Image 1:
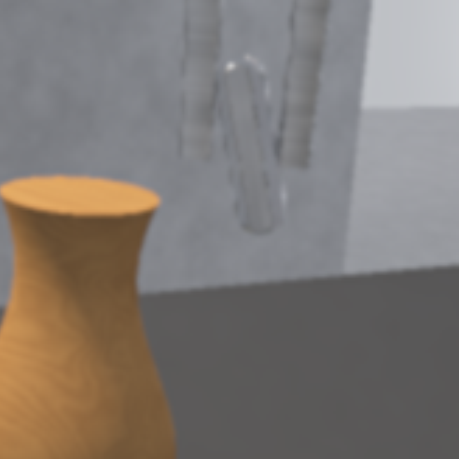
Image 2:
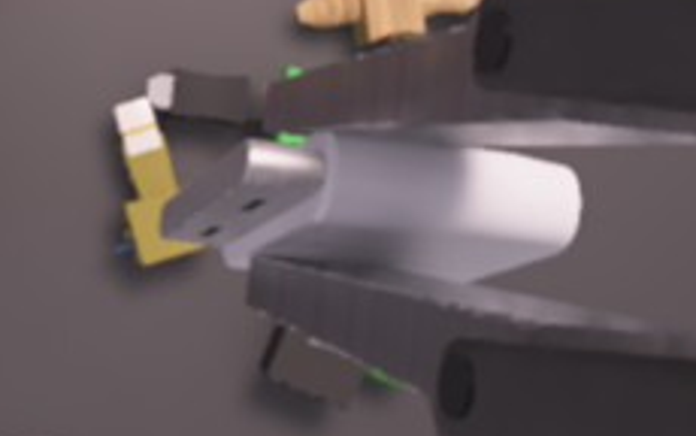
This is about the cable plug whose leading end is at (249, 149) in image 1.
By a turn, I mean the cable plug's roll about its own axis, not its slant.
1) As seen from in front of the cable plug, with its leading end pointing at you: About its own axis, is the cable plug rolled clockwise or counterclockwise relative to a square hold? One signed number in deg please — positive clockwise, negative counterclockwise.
-15
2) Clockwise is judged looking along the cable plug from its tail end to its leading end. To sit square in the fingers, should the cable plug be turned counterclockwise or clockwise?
Counterclockwise
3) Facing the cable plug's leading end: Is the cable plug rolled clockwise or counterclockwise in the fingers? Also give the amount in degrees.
15° counterclockwise
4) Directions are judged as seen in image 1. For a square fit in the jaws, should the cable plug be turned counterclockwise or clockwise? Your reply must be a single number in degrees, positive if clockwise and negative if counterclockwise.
15
